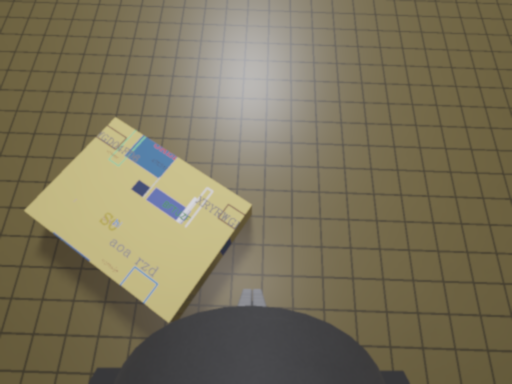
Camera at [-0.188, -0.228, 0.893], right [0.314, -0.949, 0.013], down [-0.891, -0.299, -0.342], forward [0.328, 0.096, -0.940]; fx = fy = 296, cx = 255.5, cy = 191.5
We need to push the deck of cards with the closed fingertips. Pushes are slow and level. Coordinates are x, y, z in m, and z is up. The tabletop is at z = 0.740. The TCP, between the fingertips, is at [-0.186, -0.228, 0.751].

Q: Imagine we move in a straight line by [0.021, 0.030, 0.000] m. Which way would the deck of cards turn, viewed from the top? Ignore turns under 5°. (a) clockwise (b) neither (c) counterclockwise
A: c

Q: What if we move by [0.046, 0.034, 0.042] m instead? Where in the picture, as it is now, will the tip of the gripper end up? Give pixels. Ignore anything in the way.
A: [205, 142]

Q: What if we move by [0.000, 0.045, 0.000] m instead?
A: [160, 263]

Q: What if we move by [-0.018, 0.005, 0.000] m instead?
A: [227, 334]

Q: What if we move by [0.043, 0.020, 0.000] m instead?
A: [240, 197]

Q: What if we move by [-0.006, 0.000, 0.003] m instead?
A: [248, 309]
